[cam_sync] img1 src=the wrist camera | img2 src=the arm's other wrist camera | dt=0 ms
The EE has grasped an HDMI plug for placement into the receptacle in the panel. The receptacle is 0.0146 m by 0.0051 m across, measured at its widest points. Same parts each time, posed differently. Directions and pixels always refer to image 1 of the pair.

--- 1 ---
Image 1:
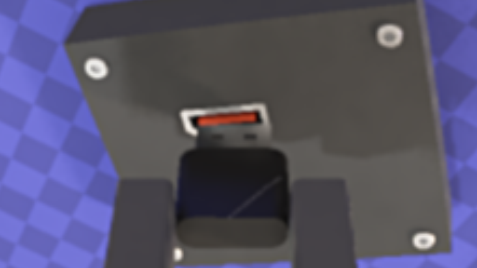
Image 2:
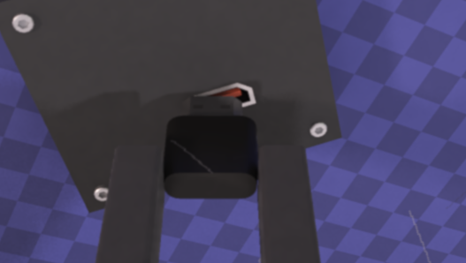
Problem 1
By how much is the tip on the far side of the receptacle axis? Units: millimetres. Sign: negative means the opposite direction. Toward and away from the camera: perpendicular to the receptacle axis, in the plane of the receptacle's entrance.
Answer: 0

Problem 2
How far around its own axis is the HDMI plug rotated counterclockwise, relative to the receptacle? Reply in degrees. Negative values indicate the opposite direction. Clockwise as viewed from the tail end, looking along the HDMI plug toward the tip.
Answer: -14

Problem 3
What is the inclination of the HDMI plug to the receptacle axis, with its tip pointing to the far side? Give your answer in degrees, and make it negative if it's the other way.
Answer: 4
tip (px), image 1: [234, 132]

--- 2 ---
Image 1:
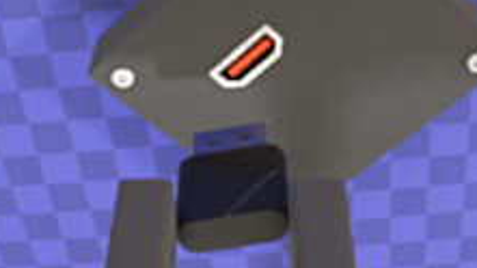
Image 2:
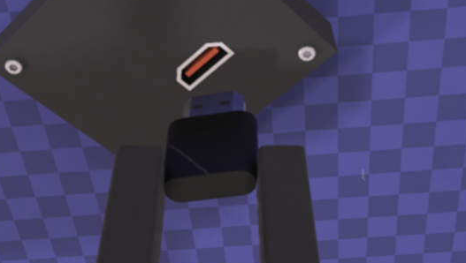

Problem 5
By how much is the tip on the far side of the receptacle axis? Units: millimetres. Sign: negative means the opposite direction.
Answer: 4

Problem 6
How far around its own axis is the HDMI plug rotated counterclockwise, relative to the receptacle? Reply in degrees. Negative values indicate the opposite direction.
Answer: -34

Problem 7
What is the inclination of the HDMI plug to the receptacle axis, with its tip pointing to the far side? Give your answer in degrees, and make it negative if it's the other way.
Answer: 2
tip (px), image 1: [232, 136]

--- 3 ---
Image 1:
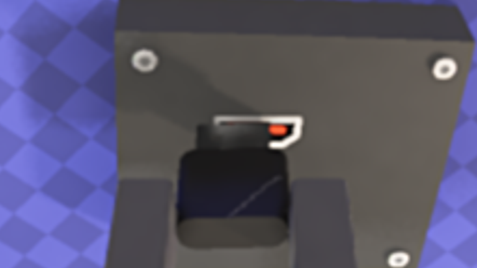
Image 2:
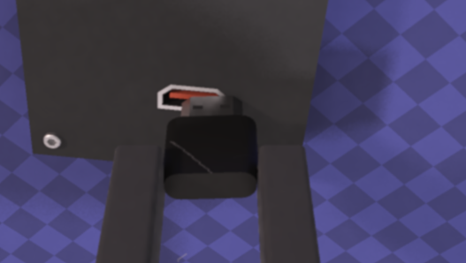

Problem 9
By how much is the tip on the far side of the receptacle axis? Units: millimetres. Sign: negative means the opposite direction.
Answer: -1

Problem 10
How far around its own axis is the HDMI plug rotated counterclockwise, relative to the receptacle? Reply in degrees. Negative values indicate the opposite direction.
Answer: 6

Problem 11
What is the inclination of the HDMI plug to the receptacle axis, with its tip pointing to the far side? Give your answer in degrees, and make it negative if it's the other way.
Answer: 1
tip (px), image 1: [234, 132]

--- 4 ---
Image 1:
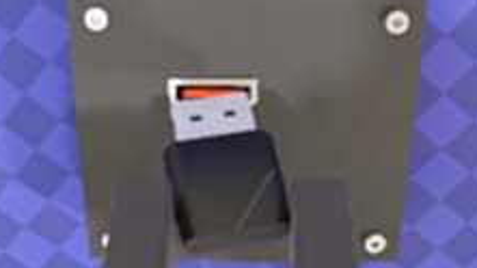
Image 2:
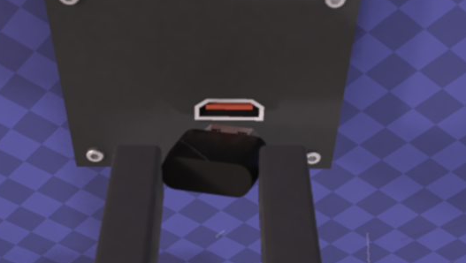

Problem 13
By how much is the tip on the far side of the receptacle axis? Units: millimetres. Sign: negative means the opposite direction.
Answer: -2

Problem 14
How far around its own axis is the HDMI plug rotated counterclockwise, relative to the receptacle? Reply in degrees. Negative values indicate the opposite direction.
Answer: 1

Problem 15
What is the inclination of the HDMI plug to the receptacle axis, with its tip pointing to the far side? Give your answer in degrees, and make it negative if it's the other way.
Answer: -28
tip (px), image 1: [208, 103]
